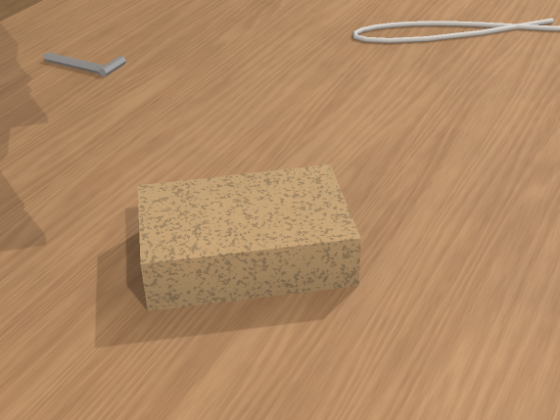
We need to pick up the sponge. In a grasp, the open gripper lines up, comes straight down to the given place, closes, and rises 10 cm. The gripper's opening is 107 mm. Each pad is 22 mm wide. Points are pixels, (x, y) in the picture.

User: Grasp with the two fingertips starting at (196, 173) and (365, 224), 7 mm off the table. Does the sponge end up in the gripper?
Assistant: No.
